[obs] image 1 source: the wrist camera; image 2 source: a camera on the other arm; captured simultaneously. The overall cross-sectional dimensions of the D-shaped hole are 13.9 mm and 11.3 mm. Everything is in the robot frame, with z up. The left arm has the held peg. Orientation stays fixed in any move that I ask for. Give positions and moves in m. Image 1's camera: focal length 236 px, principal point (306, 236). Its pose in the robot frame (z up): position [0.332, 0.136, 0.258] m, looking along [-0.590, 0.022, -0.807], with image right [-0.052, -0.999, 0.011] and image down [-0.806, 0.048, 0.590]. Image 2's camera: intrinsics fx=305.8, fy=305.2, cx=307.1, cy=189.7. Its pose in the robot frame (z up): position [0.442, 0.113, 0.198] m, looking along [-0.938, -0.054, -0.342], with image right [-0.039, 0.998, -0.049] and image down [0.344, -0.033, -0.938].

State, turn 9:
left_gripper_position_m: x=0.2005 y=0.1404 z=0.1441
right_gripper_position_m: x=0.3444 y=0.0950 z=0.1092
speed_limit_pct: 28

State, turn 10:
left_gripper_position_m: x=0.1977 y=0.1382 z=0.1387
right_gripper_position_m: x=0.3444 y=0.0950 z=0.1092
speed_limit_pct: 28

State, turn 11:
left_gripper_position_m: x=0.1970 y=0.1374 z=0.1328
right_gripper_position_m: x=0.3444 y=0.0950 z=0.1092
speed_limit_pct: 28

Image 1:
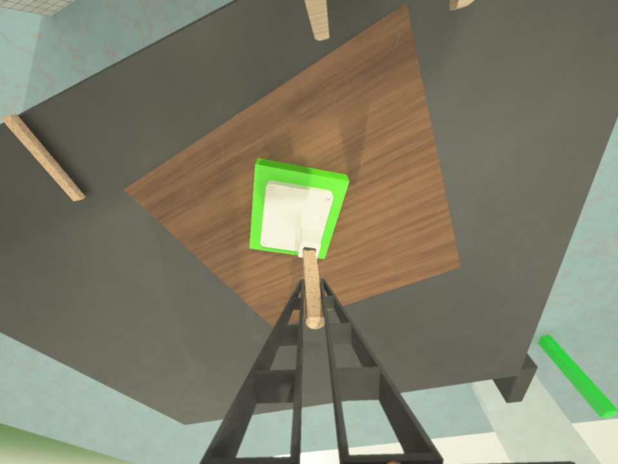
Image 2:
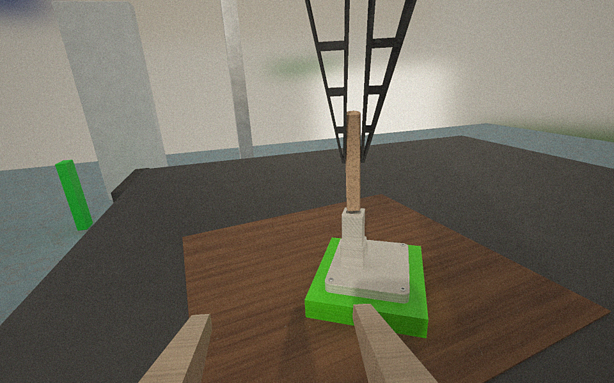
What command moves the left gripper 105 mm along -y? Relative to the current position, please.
x=0.0000 y=-0.1050 z=0.0000
